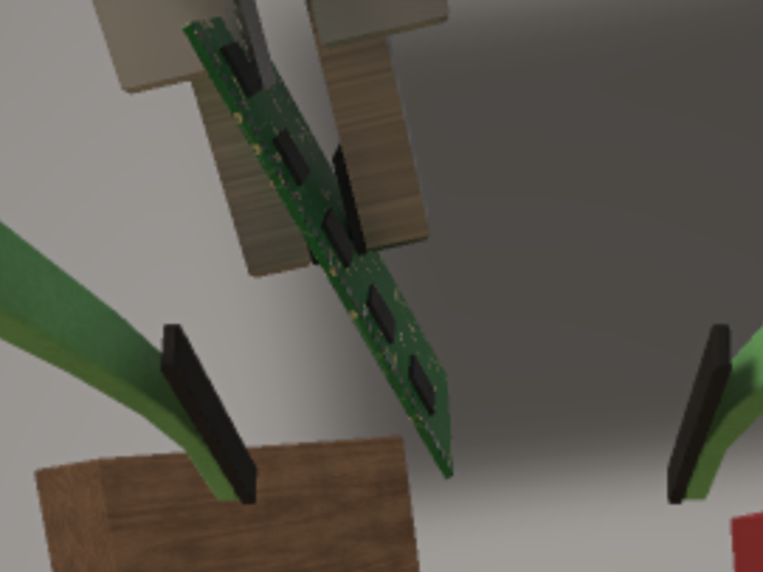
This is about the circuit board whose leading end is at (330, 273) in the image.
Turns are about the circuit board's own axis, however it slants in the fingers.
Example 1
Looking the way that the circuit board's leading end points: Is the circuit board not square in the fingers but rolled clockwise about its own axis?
Yes
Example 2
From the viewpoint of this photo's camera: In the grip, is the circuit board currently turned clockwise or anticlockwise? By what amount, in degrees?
16° anticlockwise
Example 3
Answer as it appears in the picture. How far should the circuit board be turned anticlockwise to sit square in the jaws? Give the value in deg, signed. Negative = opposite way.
-16
